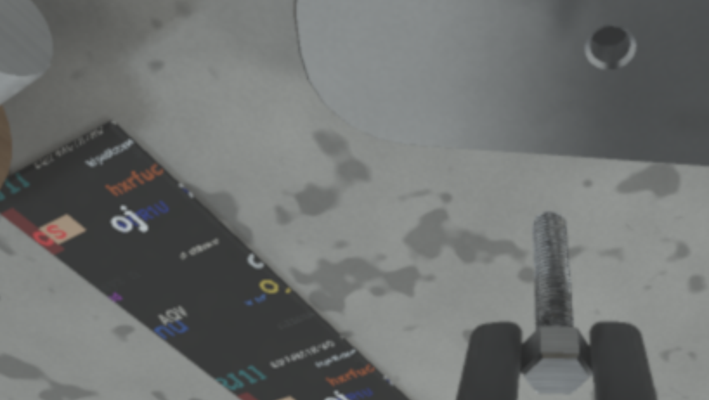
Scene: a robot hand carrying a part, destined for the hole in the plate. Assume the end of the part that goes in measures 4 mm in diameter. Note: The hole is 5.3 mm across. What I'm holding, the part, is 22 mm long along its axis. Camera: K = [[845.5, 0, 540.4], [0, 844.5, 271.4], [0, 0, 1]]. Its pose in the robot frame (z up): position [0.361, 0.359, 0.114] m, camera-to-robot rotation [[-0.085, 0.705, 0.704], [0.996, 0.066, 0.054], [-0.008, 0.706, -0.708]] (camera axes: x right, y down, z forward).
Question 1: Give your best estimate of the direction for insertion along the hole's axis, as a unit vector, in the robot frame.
[0.00, 0.00, -1.00]

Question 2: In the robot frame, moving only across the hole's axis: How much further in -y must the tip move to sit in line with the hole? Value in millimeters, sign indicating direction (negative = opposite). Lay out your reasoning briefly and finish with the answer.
Move right ≈ 8.3 mm, along [-0.15, 0.99, 0.00]
Move away from the camera ≈ -8.6 mm, along [0.99, 0.15, 0.00]
y: 8.3 × 0.99 + -8.6 × 0.15 = 6.9 mm
Final answer: -6.9

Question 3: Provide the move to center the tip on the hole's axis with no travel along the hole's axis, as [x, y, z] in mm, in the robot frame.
[-9.8, 6.9, 0.0]

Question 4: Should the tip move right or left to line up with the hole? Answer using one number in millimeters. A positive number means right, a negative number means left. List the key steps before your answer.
Tip at (549, 223), hole at (610, 47)
Gap along the axis ≈ 23.4 mm
Pushed straight in, it lands at (549, 107)
Its miss has a component of 63.4 px left
Scale that way ≈ 7.66 px/mm
Offset = 63.4 / 7.66 = 8.3 mm
Final answer: 8.3

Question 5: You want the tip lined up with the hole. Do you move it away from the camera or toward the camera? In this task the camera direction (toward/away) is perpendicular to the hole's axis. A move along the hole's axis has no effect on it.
Toward

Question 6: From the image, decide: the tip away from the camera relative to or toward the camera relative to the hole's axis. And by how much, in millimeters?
8.6 mm away

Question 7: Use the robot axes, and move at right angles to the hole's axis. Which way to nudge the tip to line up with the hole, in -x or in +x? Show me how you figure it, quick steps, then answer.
Move right ≈ 8.3 mm, along [-0.15, 0.99, 0.00]
Move away from the camera ≈ -8.6 mm, along [0.99, 0.15, 0.00]
x: 8.3 × -0.15 + -8.6 × 0.99 = -9.8 mm
Final answer: -x

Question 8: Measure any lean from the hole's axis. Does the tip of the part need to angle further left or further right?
Further right

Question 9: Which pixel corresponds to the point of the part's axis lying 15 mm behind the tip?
(554, 319)

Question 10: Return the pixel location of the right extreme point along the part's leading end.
(566, 222)

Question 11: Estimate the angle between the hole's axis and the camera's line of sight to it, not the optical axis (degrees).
30

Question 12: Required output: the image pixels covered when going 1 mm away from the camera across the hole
7.0

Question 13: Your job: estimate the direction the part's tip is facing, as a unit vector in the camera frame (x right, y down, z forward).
[-0.03, -0.70, 0.71]
